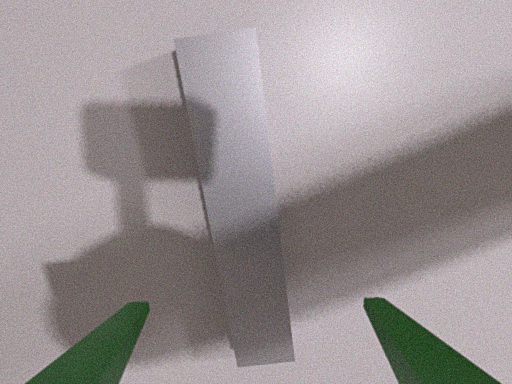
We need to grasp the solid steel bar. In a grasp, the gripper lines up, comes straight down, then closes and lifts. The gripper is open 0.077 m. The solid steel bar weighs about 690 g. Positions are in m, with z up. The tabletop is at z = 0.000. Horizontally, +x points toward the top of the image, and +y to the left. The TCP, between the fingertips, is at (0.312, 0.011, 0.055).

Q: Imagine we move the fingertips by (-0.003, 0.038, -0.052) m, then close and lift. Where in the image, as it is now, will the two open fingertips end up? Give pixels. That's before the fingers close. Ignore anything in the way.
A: (111, 245) and (257, 243)

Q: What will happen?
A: A finger hits the solid steel bar on the way in.

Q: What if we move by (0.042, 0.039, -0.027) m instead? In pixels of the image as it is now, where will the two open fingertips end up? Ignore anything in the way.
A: (64, 174) and (255, 171)
